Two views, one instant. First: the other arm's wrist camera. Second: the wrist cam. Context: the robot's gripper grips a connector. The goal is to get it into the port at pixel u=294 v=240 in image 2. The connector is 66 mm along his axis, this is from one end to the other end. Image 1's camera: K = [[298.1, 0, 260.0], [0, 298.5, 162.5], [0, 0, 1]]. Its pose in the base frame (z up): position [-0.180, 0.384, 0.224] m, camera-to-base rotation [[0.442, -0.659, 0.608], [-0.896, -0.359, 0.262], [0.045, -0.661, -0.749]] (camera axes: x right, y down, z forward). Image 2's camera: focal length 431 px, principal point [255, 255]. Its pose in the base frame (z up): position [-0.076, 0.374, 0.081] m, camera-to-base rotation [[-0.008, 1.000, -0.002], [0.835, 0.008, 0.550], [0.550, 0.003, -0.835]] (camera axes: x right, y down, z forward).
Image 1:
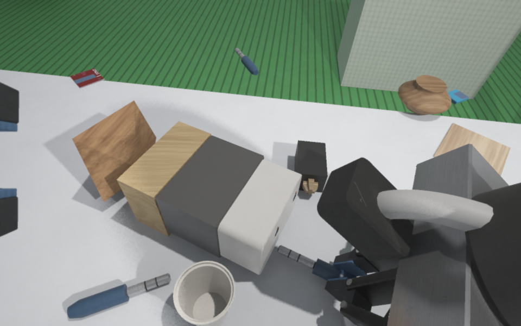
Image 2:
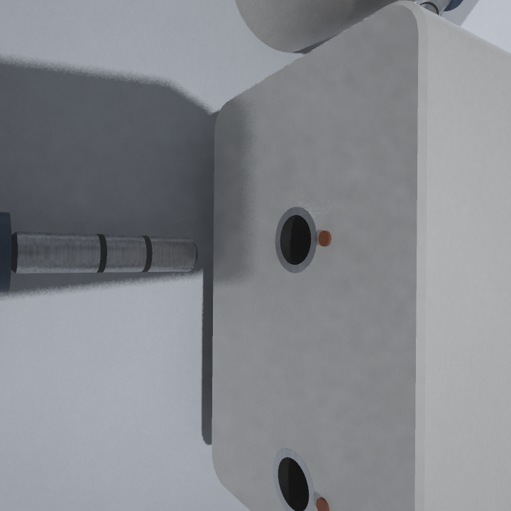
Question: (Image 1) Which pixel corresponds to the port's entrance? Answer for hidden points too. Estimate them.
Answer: [276, 232]

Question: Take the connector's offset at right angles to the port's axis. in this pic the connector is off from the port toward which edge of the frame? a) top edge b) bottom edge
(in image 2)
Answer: b

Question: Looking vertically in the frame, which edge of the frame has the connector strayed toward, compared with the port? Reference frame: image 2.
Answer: The bottom edge

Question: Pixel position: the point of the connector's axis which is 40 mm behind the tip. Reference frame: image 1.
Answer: [327, 271]

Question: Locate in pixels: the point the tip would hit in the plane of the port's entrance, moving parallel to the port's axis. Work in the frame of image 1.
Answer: [274, 246]

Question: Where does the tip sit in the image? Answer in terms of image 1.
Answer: [278, 248]

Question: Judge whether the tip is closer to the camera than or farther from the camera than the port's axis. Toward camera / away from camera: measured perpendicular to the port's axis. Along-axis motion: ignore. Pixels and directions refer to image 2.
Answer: farther

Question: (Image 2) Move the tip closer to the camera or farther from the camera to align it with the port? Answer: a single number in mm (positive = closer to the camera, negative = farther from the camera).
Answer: 27

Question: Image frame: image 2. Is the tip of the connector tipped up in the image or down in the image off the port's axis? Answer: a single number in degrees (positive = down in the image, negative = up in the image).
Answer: 0

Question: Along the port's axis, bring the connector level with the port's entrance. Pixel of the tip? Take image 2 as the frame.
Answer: [207, 254]

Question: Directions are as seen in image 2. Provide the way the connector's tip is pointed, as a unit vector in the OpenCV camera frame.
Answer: [0.84, 0.01, 0.55]

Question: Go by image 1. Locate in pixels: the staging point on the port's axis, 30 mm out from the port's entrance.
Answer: [316, 250]

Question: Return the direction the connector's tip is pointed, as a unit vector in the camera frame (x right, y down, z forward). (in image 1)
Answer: [-0.90, -0.36, 0.26]

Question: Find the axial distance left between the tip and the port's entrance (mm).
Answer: 3 mm

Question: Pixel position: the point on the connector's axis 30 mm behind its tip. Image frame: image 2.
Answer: [8, 252]

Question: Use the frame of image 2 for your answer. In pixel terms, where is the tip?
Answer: [192, 254]
